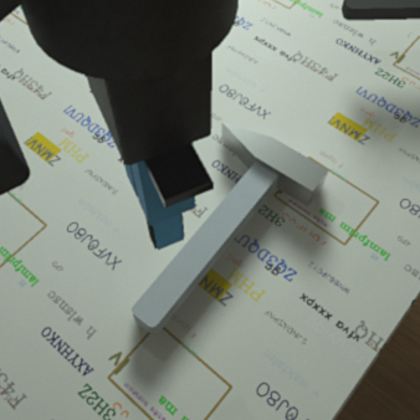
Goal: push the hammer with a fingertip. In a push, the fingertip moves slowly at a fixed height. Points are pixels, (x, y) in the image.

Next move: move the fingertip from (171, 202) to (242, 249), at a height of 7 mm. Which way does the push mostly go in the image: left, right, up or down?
right

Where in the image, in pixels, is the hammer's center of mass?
(271, 171)

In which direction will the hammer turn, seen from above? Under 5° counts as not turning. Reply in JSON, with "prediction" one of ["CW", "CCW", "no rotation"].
{"prediction": "CCW"}
